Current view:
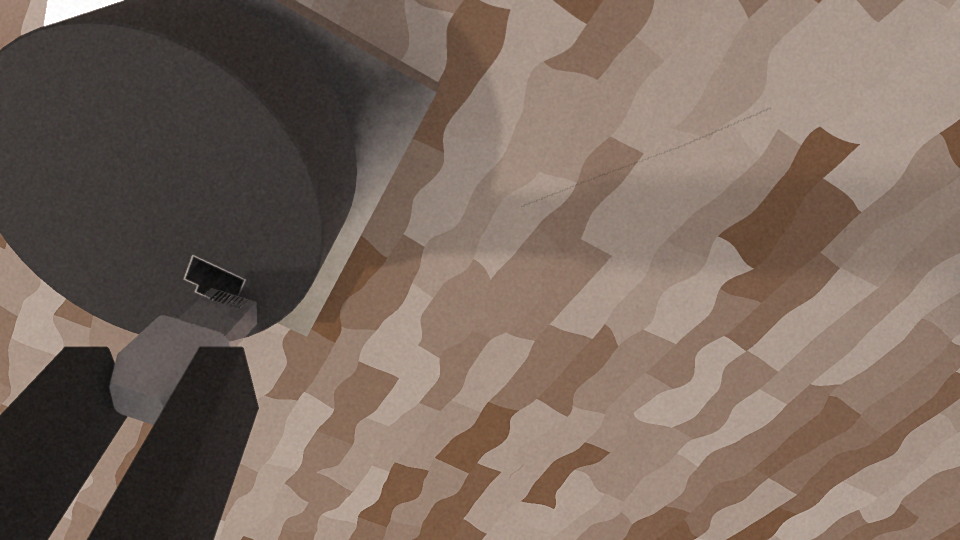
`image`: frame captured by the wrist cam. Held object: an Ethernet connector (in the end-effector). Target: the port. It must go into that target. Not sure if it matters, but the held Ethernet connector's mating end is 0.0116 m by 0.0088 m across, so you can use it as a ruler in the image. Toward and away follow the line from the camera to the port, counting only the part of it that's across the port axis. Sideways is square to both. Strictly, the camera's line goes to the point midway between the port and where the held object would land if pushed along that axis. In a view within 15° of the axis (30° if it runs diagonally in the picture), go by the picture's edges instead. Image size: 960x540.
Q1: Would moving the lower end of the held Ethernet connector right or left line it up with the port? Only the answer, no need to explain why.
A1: left
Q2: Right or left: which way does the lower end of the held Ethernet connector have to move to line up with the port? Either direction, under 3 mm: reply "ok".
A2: left
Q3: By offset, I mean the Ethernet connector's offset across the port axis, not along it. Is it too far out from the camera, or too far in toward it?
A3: Too far out from the camera, 2.4 mm.
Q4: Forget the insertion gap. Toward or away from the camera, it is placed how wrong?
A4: Too far away from the camera
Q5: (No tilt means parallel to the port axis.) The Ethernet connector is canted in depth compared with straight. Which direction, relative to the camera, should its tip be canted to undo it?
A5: Away from the camera
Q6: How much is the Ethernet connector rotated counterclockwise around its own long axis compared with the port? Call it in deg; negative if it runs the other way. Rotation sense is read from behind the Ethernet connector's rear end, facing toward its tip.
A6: 19
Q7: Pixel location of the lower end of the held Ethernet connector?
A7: [234, 304]
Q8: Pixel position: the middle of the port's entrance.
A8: [214, 279]
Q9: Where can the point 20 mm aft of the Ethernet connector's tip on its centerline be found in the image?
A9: [182, 359]
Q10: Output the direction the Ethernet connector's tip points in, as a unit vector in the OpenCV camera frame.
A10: [0.24, -0.53, 0.81]
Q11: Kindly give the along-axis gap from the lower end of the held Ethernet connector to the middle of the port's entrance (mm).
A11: 1.2
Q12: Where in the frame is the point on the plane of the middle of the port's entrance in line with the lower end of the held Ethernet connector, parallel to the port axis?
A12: [236, 301]
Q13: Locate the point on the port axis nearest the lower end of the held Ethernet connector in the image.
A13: [212, 282]
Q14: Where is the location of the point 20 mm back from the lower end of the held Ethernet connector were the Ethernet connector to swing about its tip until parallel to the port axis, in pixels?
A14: [197, 360]
